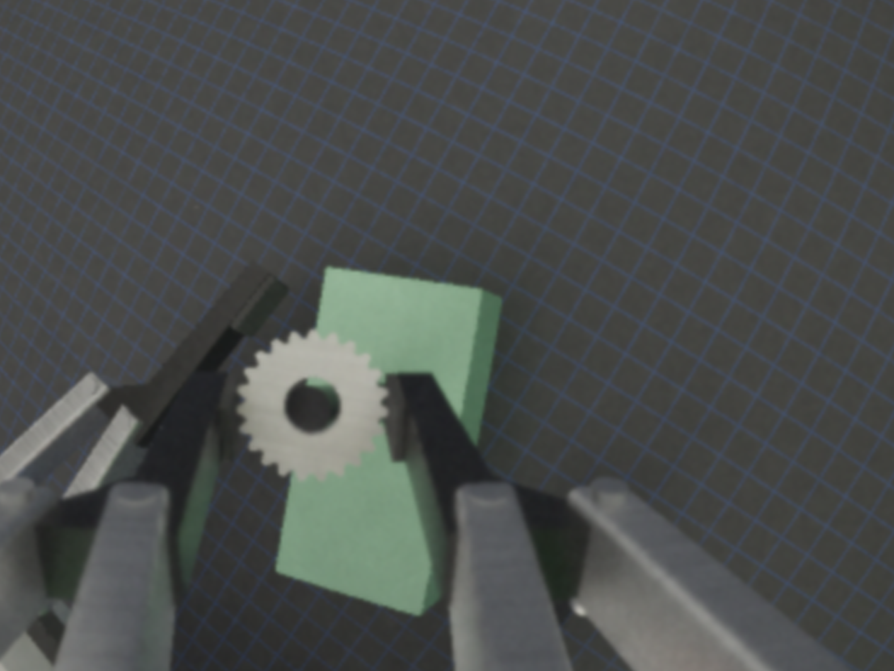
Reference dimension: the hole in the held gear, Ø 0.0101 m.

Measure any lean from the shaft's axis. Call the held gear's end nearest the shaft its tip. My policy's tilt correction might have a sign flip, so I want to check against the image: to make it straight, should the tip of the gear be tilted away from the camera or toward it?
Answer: The tip should be tilted toward the camera.
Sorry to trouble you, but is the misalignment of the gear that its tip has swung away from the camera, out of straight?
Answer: Yes
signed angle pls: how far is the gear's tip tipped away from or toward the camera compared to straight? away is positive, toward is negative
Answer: +25°
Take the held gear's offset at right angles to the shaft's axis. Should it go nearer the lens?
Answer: No
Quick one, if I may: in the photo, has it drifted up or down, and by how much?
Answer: Up, 1 mm
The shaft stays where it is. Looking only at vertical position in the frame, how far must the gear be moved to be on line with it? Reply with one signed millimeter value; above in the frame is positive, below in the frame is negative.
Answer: -1 mm
